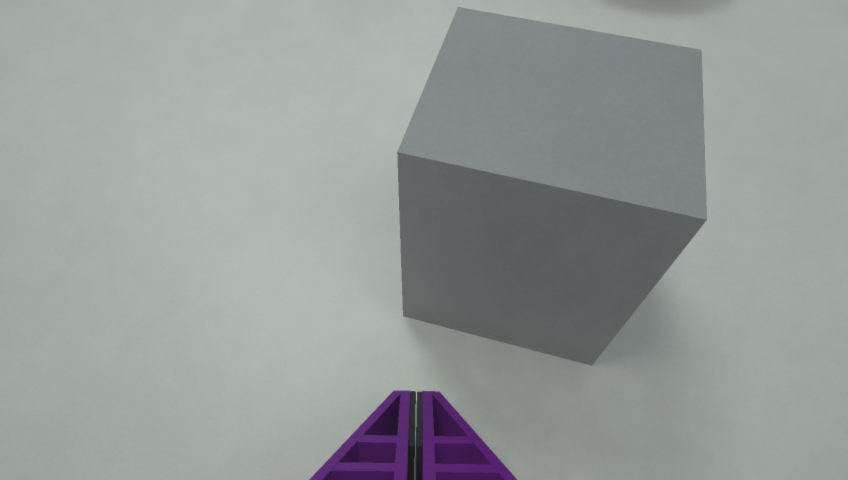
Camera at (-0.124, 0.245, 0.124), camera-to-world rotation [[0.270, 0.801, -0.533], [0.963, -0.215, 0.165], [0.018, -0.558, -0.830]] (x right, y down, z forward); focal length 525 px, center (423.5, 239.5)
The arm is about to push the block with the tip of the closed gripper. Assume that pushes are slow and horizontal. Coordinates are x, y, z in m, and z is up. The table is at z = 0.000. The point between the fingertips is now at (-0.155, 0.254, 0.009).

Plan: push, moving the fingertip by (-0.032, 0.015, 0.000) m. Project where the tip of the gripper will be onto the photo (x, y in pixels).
(439, 272)

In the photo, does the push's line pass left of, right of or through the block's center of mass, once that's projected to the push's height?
Left of it

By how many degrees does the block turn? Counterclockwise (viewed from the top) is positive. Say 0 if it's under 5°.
-17

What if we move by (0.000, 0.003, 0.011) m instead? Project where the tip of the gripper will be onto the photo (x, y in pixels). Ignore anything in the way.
(432, 390)
